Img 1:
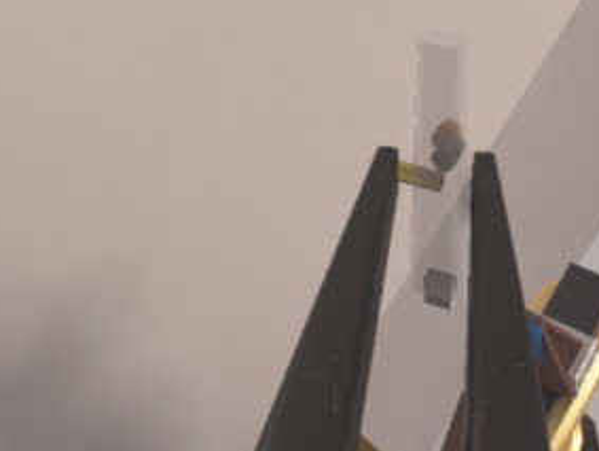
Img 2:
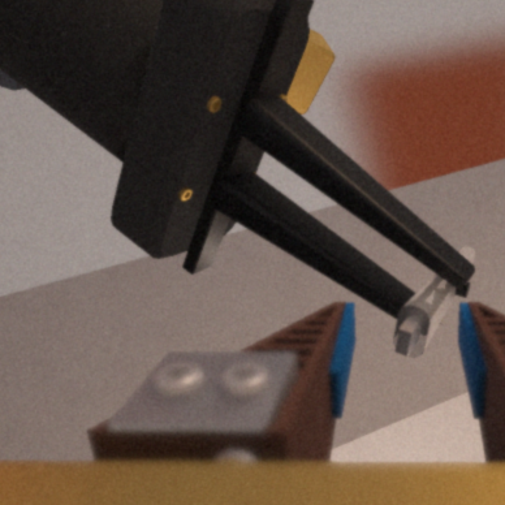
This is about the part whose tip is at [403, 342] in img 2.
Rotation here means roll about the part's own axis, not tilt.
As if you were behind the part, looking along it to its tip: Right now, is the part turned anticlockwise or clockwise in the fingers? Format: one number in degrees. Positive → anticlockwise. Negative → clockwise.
-20
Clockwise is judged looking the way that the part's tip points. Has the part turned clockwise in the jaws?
Yes
